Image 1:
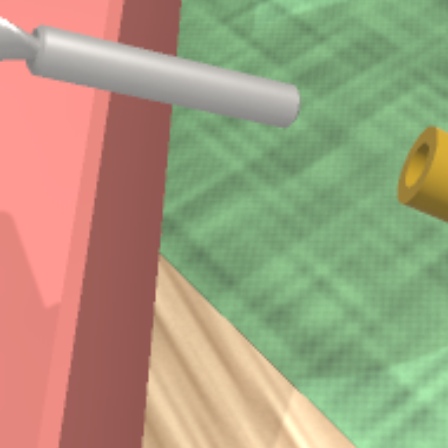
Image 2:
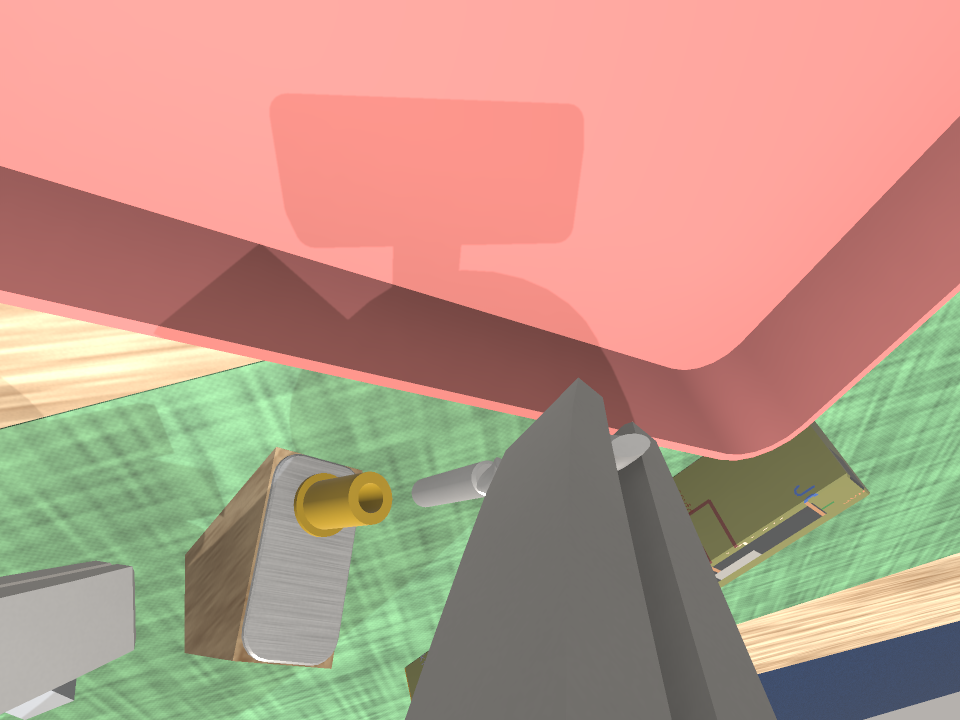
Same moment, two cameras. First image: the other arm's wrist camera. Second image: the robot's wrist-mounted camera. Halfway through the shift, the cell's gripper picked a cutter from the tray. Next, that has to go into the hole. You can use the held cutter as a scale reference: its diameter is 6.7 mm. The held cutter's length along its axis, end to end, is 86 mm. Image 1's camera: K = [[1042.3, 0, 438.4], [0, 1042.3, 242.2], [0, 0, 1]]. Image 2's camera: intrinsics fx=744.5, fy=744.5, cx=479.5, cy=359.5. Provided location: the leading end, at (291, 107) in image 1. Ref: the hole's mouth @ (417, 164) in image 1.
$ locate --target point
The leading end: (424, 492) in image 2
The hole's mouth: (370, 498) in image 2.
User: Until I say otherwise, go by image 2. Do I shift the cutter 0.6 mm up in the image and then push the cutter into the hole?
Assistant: No. Swing the cutter's back end 20° away from the camera, pivoting on its leading end. Then make that move, and guide it straight in.
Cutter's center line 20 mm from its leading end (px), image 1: (167, 79)
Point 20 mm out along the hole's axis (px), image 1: (303, 115)
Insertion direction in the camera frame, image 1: [0.87, 0.35, 0.35]
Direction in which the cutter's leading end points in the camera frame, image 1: [0.79, 0.12, 0.60]
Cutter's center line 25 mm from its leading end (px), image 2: (463, 483)
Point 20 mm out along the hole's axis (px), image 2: (419, 491)
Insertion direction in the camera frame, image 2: [-0.67, 0.21, 0.71]
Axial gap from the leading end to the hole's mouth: 22.2 mm
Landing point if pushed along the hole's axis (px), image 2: (370, 500)
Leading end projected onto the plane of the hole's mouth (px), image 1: (418, 162)
